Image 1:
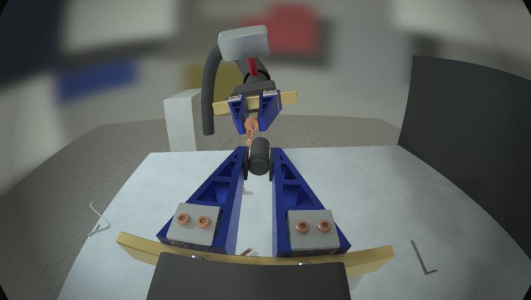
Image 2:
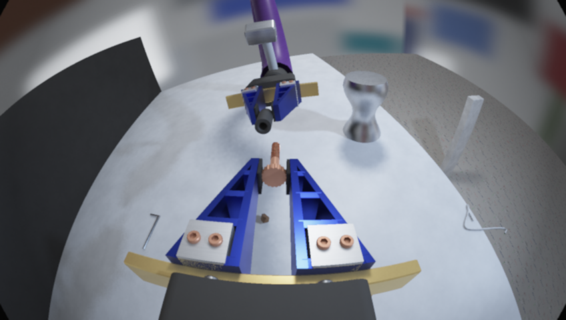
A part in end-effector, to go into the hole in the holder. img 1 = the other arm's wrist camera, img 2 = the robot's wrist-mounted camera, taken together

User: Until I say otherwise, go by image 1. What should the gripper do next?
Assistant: Shift the part 9 mm to the right and 10 mm nearer to the camera. Then push it straight in.
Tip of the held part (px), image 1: (249, 142)
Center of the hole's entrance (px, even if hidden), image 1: (260, 144)
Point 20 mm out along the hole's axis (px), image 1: (261, 131)
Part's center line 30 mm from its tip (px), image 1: (251, 126)
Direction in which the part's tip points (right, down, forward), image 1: [0.01, 0.55, -0.83]
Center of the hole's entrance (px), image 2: (262, 126)
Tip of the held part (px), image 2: (275, 145)
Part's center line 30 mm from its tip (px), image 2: (274, 170)
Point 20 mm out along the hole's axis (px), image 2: (259, 138)
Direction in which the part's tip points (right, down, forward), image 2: [0.00, -0.56, 0.83]
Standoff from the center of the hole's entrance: 17 mm
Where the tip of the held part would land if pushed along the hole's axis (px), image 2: (277, 135)
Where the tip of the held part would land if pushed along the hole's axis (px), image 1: (247, 154)
